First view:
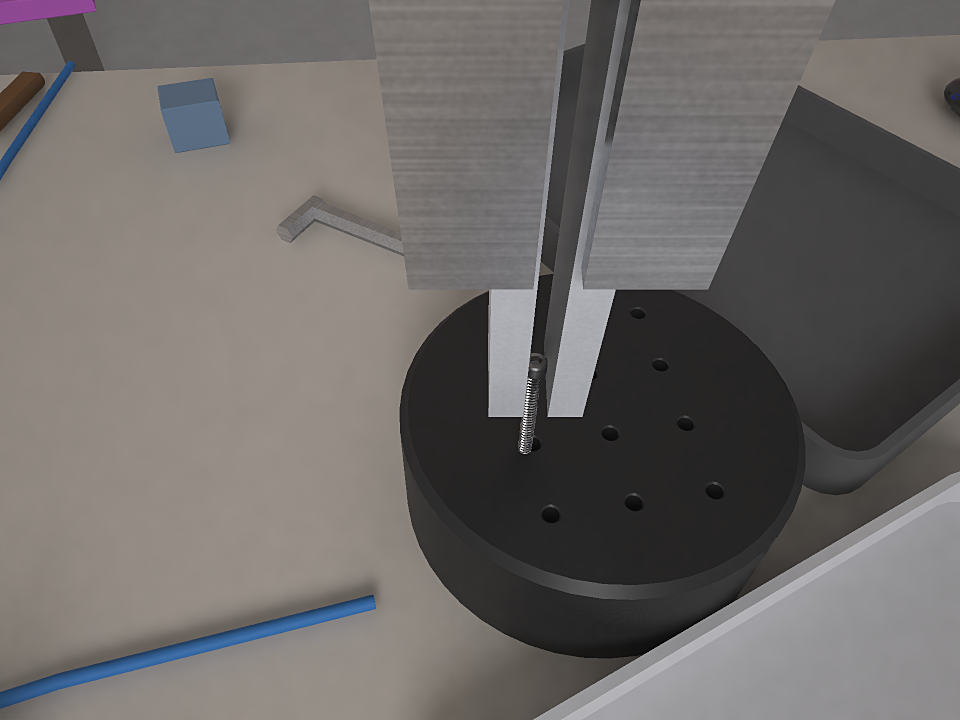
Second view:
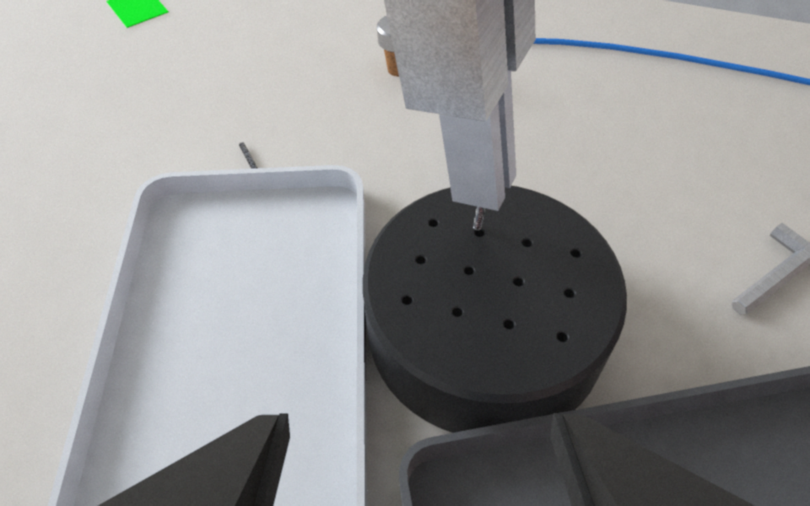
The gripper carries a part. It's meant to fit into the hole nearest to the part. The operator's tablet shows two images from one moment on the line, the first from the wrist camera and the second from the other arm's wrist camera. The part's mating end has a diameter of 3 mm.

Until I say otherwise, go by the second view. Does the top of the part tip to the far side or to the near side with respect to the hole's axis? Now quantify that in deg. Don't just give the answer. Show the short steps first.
If it were straight, the part would be seen about 39° from end-on
It's seen about 38° from end-on
Its top leans 39 - 38 = 1° to the near side, so its tip points to the far side
So: 1° to the near side
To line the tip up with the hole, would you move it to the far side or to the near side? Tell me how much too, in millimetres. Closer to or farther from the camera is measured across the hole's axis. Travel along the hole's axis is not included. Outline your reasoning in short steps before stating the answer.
The second view: tip at (477, 227), hole at (479, 232)
The first view: tip at (524, 449), hole at (532, 443)
Let g be the gap along the axis, d the offset away from the second view's camera, and s the offset to the right in the second view
s ≈ -1.1 mm
In the second view it looks 1.8 mm out along the axis: 0.62 g + 0.78 d = 1.8
In the first view it looks -1.4 mm out along the axis: 0.58 g - 0.35 d + 0.74 s = -1.4
Solving: g = 0.3 mm, d = 2.1 mm
So: 2.1 mm to the near side
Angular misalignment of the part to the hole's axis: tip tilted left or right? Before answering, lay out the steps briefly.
Tip at (477, 227)
10 mm back along its center line: (480, 210)
If it were straight, that would be at (479, 209)
The difference has a component of 1.3 px right
At about 2.87 px/mm, that's 1.3 / 2.87 = 0.5 mm
Its top leans asin(0.5 / 10) = 3° that way, so its tip points left
So: left
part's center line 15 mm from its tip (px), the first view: (530, 402)
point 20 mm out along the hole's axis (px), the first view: (540, 384)
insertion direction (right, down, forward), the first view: [-0.02, 0.66, 0.75]
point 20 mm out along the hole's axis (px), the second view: (484, 195)
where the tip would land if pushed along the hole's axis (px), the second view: (477, 227)
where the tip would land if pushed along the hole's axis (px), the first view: (524, 449)
